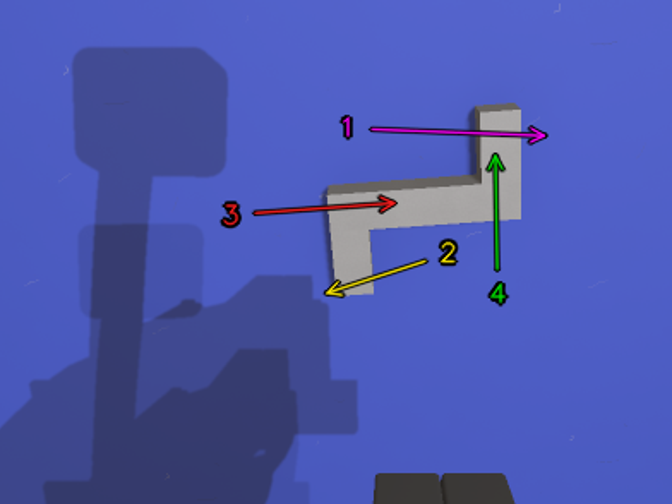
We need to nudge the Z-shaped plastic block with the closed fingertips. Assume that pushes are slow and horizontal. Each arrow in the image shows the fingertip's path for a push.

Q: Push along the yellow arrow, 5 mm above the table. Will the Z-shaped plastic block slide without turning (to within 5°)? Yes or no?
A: No

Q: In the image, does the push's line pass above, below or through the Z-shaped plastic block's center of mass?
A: Below it

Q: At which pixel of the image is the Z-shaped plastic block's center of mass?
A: (423, 201)

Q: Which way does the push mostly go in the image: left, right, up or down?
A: left
